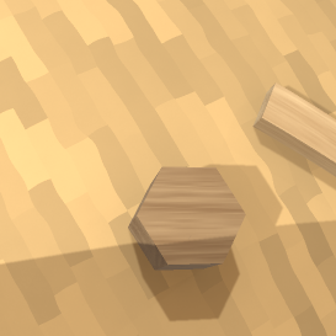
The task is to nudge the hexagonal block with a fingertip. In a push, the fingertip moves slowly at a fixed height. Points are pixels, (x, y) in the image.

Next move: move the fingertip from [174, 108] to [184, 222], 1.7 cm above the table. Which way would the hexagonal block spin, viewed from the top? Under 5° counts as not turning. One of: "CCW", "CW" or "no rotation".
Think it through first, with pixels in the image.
In the image, it goes mostly down.
The center of mass is at [184, 221].
The push's line passes through the center of mass.
Pushing down, through the center of mass, slides it with almost no turn.
Answer: no rotation
